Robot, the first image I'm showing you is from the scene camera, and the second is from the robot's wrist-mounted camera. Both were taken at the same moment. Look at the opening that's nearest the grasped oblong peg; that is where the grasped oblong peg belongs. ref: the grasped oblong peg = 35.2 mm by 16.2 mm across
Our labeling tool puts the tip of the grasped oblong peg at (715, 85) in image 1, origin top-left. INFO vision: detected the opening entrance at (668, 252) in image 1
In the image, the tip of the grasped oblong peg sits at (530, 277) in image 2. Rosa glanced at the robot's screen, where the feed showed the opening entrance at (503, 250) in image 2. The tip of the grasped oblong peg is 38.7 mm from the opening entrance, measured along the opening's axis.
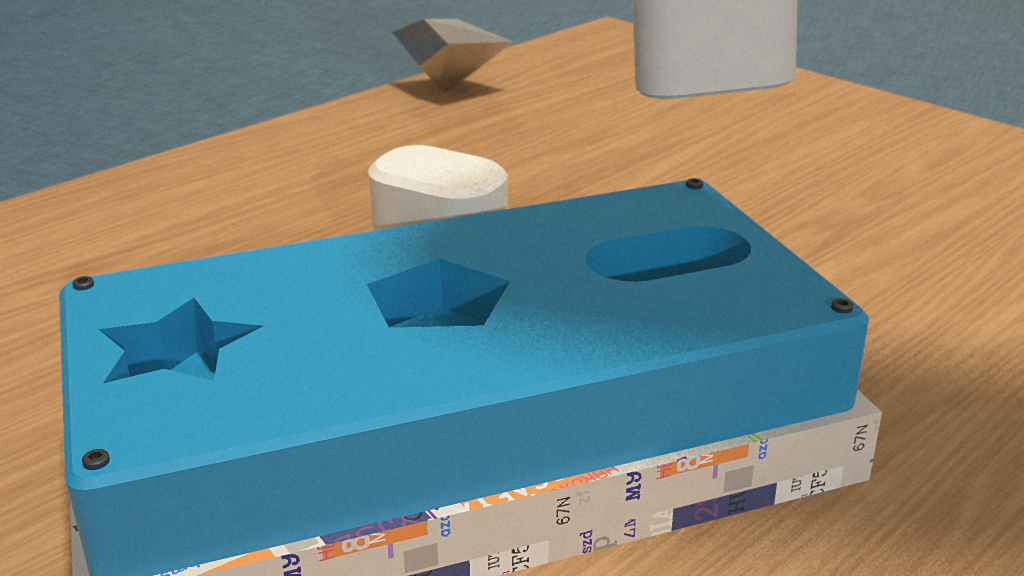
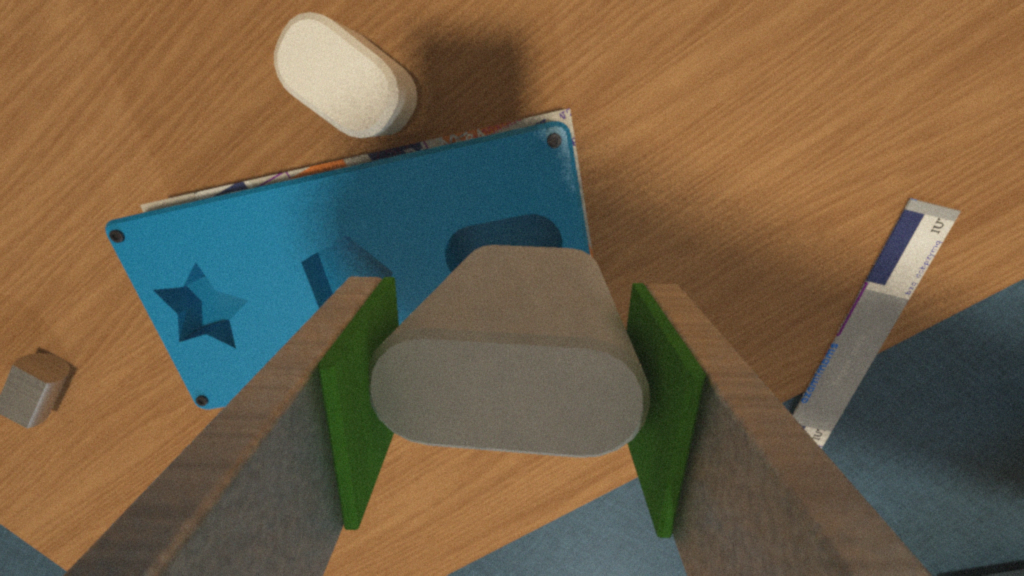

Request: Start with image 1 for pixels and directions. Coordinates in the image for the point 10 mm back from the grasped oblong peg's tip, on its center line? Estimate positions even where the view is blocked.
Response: (714, 40)
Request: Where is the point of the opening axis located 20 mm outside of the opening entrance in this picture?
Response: (674, 173)
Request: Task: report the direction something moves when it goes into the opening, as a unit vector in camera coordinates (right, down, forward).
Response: [0.01, 0.87, 0.49]
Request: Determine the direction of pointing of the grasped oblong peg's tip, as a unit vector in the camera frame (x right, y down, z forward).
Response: [0.08, 0.91, 0.42]
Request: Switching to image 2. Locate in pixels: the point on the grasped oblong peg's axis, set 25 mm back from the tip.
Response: (524, 306)
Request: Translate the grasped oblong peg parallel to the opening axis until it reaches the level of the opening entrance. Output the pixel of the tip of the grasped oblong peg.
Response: (530, 239)
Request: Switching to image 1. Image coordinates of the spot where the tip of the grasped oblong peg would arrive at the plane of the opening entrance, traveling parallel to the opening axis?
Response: (702, 242)
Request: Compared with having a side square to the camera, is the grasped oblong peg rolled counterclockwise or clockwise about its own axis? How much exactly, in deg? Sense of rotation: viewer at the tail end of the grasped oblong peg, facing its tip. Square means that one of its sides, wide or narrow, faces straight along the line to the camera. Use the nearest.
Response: 15 deg counterclockwise
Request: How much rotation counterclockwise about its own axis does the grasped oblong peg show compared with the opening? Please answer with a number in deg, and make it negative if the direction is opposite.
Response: -13
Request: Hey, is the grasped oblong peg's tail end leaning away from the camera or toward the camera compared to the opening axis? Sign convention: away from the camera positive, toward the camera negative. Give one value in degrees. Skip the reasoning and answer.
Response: 4
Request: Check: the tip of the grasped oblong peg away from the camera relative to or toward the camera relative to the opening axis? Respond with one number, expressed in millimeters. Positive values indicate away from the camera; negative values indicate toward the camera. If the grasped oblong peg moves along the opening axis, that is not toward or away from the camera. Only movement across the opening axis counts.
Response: 6
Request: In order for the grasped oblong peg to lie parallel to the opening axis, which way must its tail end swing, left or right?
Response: right
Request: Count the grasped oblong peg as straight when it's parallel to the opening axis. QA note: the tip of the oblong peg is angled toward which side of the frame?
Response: Right
